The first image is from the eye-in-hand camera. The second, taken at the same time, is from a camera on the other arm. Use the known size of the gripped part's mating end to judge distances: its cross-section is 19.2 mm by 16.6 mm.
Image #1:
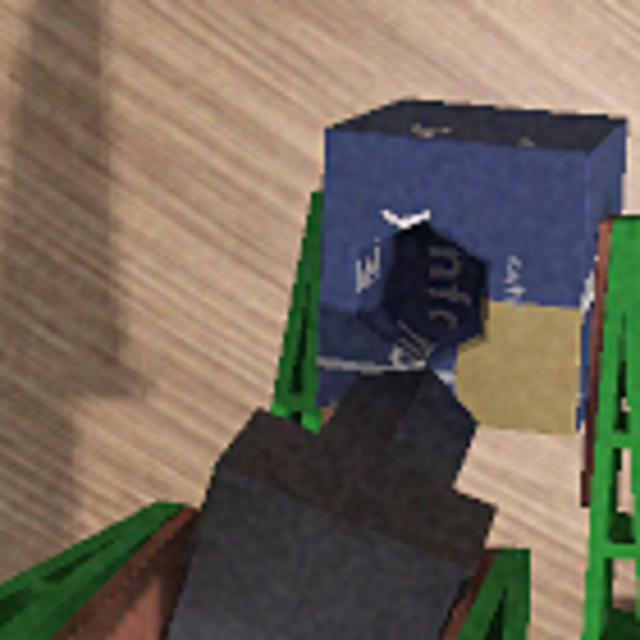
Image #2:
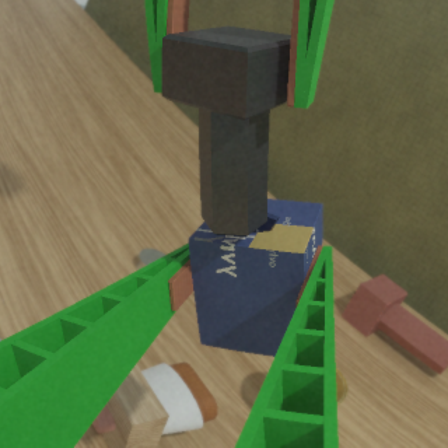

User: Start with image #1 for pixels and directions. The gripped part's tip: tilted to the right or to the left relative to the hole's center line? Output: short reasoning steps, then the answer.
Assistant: Tip at (408, 426)
50 mm back along its center line: (311, 612)
If it were straight, that would be at (285, 571)
The difference has a component of 22.3 px to the right
At about 9.54 px/mm, that's 22.3 / 9.54 = 2.3 mm
Its back end leans asin(2.3 / 50) = 3° that way, so its tip points to the left
Answer: Left
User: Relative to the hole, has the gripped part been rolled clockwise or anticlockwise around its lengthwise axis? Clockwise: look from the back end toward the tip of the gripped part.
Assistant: Clockwise
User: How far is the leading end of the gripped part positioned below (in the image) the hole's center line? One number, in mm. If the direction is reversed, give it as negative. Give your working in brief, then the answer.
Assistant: Tip at (408, 426), hole at (418, 294)
Gap along the axis ≈ 6.6 mm
Pushed straight in, it lands at (420, 412)
Its miss has a component of 118.4 px toward the bottom of the picture
Scale that way ≈ 7.28 px/mm
Offset = 118.4 / 7.28 = 16.3 mm
Answer: 16.3
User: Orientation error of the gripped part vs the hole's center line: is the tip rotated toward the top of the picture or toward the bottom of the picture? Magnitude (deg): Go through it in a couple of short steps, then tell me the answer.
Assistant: Tip at (408, 426)
50 mm back along its center line: (311, 612)
If it were straight, that would be at (285, 571)
The difference has a component of 40.6 px toward the bottom of the picture
At about 9.03 px/mm, that's 40.6 / 9.03 = 4.5 mm
Its back end leans asin(4.5 / 50) = 5° that way, so its tip points toward the top of the picture
Answer: 5 deg up
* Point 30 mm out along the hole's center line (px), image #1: (353, 350)
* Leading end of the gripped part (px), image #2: (234, 222)
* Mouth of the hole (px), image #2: (247, 220)
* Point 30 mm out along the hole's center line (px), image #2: (245, 131)
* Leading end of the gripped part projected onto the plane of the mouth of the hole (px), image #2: (235, 242)
